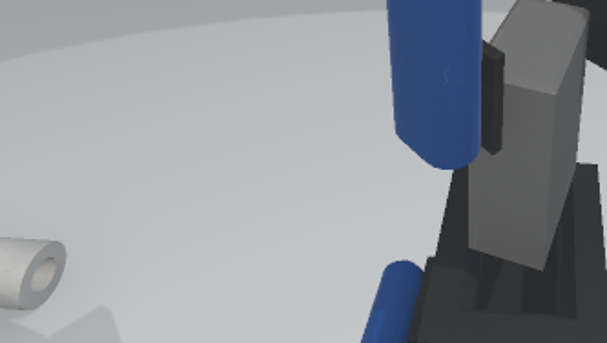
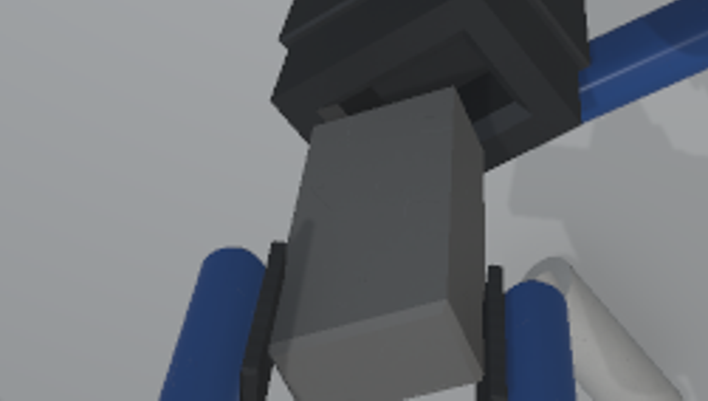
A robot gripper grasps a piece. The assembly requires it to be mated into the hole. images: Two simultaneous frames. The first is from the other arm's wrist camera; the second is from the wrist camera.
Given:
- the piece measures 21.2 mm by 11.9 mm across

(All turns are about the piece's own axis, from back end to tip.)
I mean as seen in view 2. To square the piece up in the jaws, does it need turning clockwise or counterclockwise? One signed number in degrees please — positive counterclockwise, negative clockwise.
-26.6
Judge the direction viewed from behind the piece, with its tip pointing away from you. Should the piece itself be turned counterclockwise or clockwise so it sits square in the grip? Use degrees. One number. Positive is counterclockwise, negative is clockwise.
-26.6
